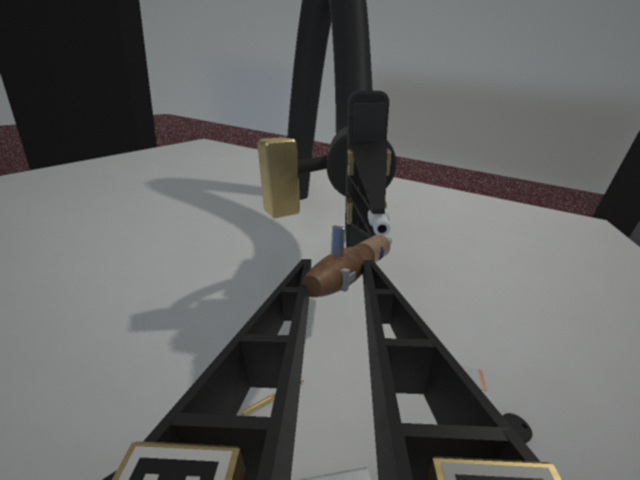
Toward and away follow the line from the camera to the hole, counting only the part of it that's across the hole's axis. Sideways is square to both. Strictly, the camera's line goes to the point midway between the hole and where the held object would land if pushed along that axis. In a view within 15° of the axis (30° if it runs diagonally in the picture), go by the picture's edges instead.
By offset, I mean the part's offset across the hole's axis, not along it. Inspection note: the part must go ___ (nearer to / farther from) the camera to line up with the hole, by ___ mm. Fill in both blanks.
Farther from, 1 mm
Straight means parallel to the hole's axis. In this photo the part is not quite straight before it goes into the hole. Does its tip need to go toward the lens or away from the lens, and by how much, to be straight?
Toward the lens, 21°
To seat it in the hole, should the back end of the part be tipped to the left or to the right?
right
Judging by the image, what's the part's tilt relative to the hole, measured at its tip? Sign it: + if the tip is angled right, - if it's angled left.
22°
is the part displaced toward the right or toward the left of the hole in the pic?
toward the right
